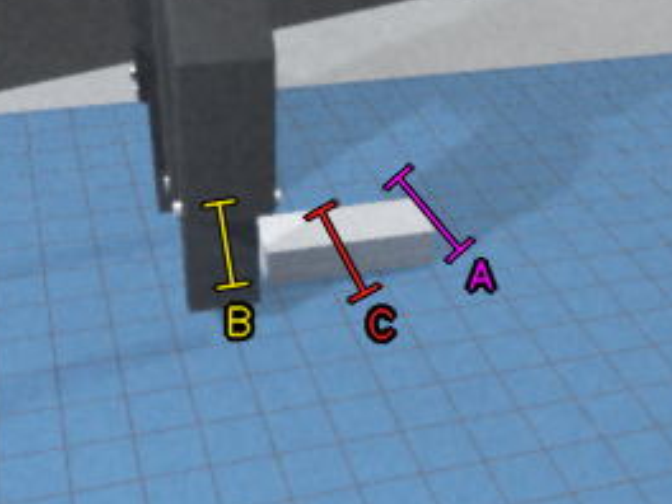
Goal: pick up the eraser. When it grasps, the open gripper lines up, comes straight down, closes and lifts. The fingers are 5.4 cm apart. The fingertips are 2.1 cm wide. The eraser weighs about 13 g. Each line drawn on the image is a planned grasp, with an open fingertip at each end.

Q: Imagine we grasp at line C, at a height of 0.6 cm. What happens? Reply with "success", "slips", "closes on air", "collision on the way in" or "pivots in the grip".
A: success
